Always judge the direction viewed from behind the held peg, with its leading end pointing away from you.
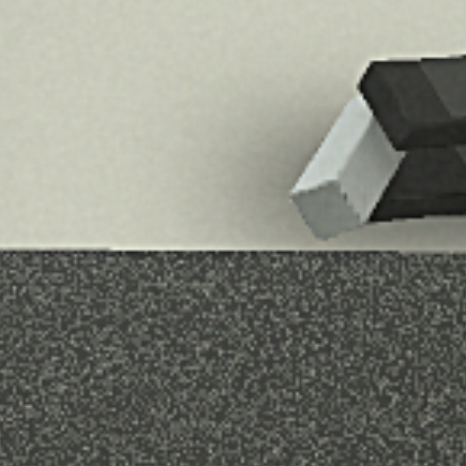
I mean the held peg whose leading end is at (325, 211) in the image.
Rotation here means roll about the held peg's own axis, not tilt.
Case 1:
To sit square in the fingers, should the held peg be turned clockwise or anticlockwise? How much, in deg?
32° clockwise
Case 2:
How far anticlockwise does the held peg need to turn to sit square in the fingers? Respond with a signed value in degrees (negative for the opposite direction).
-32
